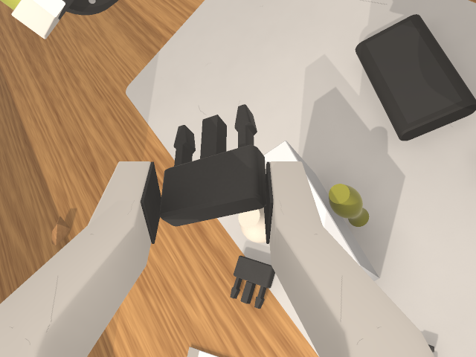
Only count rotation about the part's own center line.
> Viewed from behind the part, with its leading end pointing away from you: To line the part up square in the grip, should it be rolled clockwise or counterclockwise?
clockwise
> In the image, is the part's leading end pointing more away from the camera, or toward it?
away
